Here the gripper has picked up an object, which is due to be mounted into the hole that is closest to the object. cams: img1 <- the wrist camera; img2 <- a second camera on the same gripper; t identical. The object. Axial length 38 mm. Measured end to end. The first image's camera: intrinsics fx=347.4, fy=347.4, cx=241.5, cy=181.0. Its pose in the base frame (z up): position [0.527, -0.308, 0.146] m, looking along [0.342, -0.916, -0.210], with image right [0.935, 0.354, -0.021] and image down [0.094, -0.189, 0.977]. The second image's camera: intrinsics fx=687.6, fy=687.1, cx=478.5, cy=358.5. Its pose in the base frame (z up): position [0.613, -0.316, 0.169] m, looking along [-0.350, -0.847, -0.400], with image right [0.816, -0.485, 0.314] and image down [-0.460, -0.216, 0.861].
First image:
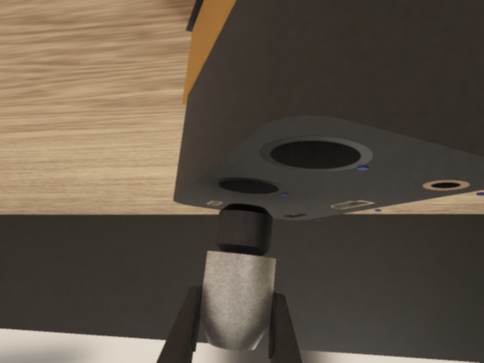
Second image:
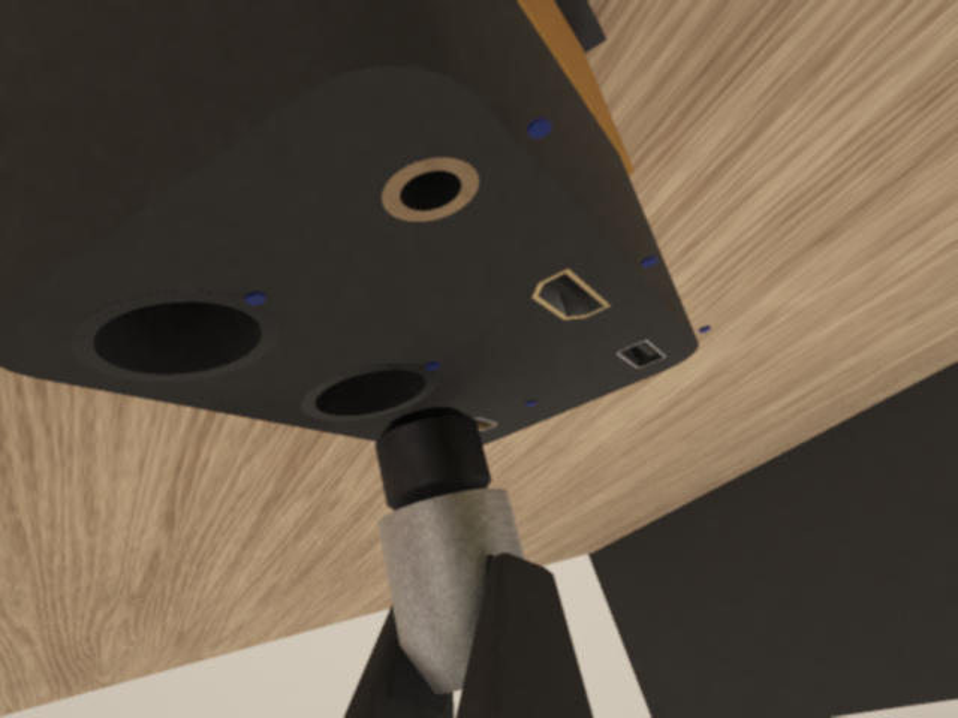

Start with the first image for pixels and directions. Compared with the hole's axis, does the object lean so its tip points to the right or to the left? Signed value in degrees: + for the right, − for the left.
1
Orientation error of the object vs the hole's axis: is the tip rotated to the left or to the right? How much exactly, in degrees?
Right, 1°
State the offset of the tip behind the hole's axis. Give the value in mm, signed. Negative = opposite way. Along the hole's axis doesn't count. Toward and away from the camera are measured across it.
8
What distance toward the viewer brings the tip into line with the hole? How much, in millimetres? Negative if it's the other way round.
8
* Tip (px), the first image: (246, 207)
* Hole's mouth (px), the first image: (248, 187)
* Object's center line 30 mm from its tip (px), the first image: (235, 313)
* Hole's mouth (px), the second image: (371, 393)
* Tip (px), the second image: (423, 420)
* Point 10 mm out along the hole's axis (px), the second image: (385, 457)
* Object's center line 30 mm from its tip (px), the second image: (468, 620)
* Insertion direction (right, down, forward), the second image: [-0.25, -0.89, 0.37]
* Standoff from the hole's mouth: 4 mm
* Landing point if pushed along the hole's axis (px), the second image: (417, 395)
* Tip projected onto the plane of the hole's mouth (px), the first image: (248, 193)
